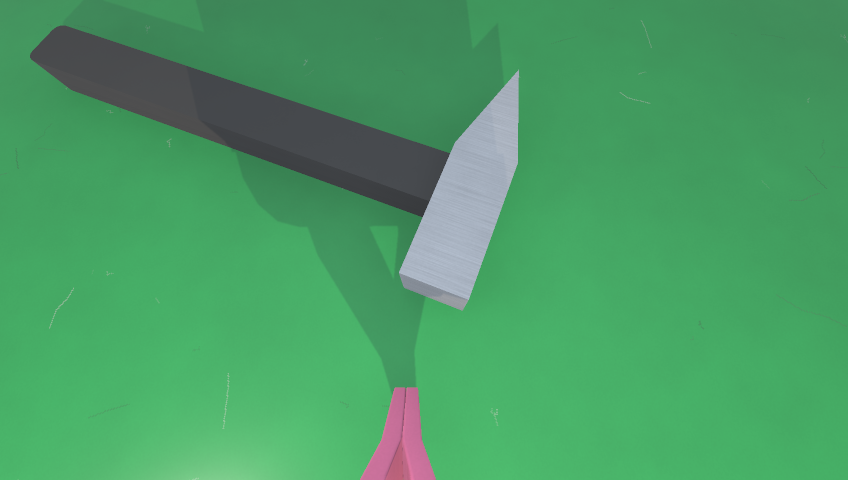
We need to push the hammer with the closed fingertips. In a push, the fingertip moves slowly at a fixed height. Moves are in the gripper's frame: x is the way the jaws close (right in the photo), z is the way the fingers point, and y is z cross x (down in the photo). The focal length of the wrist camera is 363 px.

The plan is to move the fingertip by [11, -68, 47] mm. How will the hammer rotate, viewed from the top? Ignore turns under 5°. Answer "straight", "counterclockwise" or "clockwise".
straight
